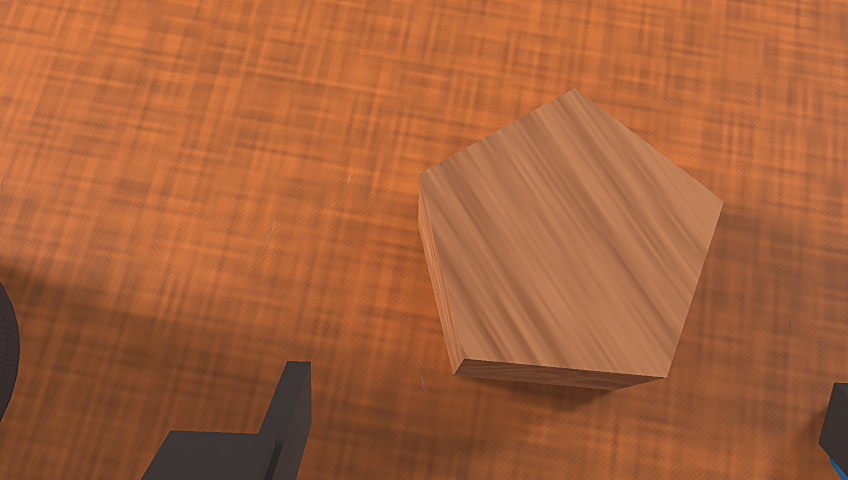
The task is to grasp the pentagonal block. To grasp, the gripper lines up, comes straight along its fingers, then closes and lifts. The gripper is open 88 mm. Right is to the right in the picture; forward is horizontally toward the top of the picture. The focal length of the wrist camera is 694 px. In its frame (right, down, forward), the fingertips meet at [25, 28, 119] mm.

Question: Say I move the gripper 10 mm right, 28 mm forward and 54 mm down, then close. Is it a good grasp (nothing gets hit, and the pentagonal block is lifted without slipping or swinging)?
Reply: Yes
